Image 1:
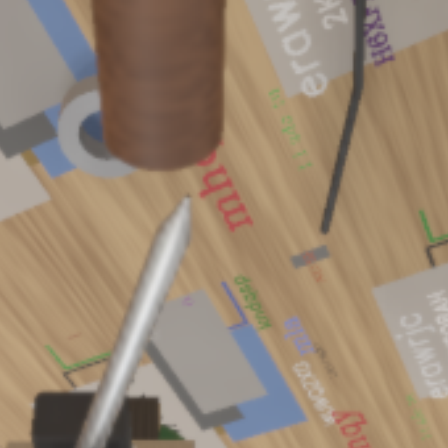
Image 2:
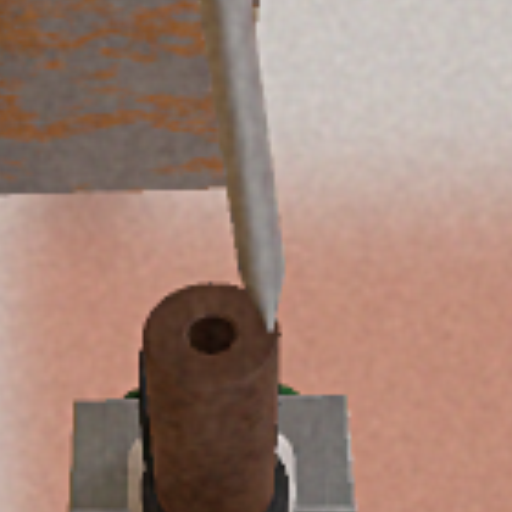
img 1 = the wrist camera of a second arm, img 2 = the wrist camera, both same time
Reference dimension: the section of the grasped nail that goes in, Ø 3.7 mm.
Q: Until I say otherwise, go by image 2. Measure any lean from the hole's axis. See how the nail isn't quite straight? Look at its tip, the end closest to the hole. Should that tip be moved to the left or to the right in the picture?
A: Left
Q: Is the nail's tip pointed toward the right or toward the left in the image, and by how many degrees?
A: Toward the right, 7°
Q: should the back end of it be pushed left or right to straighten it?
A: right
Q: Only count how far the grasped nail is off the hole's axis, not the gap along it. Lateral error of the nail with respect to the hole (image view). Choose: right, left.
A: Right
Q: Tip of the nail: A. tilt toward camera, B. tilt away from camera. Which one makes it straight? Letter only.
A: B
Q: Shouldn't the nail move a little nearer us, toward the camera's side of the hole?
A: No
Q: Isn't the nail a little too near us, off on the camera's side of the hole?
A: Yes
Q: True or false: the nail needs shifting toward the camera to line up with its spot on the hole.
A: False
